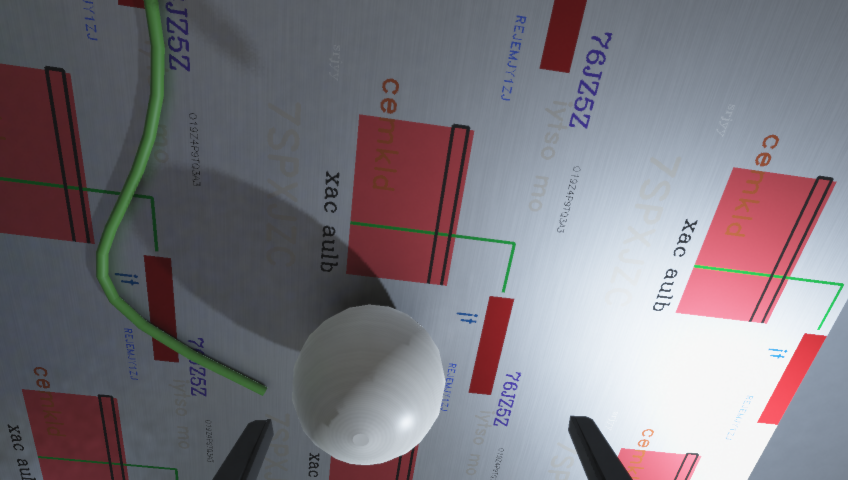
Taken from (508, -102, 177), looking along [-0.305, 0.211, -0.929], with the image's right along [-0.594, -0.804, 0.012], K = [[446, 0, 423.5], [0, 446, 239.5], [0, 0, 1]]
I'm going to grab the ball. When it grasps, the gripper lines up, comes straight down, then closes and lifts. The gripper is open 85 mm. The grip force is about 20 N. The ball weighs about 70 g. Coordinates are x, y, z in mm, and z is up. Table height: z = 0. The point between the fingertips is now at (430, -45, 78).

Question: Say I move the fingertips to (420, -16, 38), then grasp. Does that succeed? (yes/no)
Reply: yes

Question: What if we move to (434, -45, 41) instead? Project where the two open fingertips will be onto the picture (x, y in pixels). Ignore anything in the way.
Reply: (295, 341) and (530, 338)

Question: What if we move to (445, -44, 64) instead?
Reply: (246, 362) and (525, 359)
